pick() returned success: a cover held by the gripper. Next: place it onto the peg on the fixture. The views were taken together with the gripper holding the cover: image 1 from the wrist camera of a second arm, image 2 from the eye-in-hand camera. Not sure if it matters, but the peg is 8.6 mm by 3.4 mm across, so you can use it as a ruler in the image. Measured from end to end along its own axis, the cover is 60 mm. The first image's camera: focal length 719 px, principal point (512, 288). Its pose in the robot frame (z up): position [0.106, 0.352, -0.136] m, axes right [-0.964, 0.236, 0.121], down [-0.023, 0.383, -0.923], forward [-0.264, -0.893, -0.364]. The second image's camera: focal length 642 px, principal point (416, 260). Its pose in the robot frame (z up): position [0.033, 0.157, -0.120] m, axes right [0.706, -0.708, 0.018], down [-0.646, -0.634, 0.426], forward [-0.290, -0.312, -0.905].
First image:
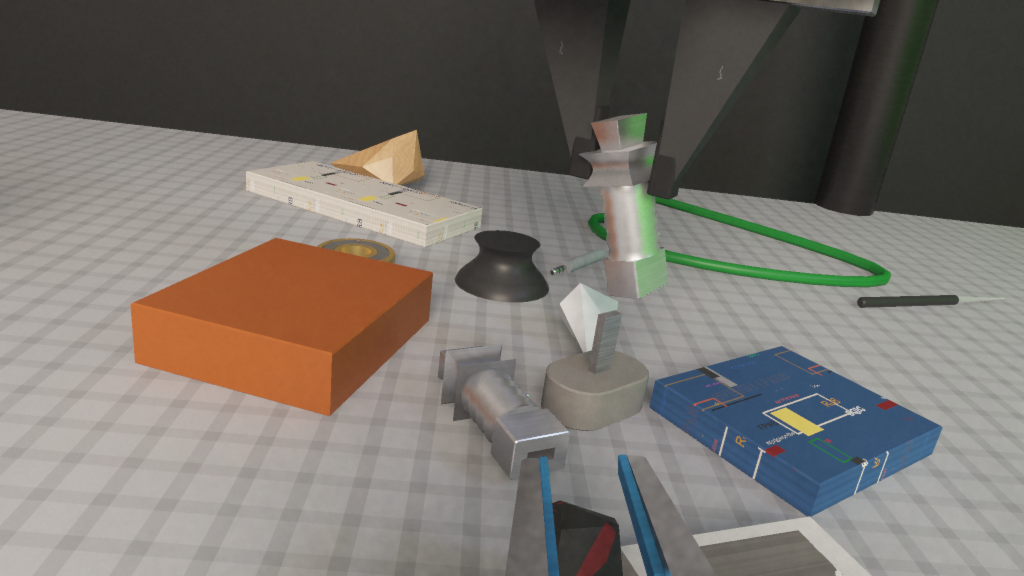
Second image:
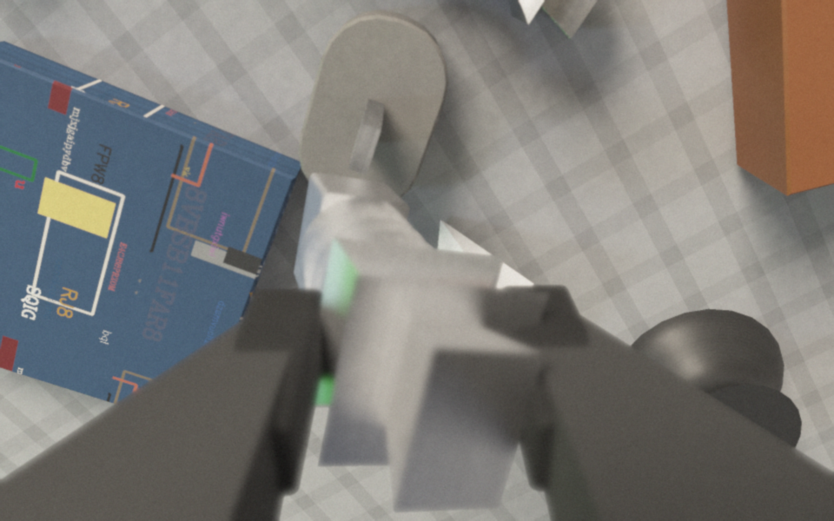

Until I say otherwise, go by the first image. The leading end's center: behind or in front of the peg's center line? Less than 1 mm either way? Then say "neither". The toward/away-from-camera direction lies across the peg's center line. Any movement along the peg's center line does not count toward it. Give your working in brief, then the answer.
The first image: leading end at (638, 289), peg at (610, 314)
The second image: leading end at (340, 229), peg at (364, 149)
Let g be the gap along the axis, d the offset away from the first image's camera, and s the offset to the right in the first image
s ≈ 8.0 mm
In the first image it looks 10.4 mm out along the axis: 0.93 g + 0.38 d - 0.01 s = 10.4
In the second image it looks 14.4 mm out along the axis: 0.27 g + 0.81 d + 0.52 s = 14.4
Solving: g = 7.1 mm, d = 10.3 mm
=> behind
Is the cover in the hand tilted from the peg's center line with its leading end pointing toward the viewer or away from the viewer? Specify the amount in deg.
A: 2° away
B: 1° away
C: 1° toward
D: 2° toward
D
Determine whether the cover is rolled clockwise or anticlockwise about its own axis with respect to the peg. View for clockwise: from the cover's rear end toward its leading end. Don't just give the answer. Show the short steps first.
Across its leading end, its midline runs from (622, 287) to (654, 291)
Matched to the peg, that would run from (624, 287) to (653, 291)
So it's rolled about 6° anticlockwise
=> anticlockwise
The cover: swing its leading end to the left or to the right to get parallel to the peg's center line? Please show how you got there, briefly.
Leading end at (638, 289)
50 mm back along its center line: (622, 148)
If it were straight, that would be at (666, 149)
The difference has a component of 43.5 px to the left
At about 3.03 px/mm, that's 43.5 / 3.03 = 14.4 mm
Its rear end leans asin(14.4 / 50) = 17° that way, so its leading end points to the right
=> left
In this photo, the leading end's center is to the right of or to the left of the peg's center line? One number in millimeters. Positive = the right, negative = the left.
8.0
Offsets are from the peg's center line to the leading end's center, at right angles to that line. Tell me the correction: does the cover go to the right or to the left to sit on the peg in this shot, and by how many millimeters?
To the left, 8.0 millimeters
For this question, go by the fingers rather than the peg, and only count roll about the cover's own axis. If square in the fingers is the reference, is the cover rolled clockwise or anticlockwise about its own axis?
clockwise
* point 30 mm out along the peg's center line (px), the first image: (625, 231)
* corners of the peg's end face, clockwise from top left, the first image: (598, 314), (615, 310), (622, 313), (605, 318)
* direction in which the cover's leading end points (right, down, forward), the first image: [0.15, 0.95, 0.27]
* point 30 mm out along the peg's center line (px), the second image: (351, 210)
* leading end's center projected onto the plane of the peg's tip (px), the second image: (343, 214)
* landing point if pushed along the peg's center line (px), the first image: (634, 307)
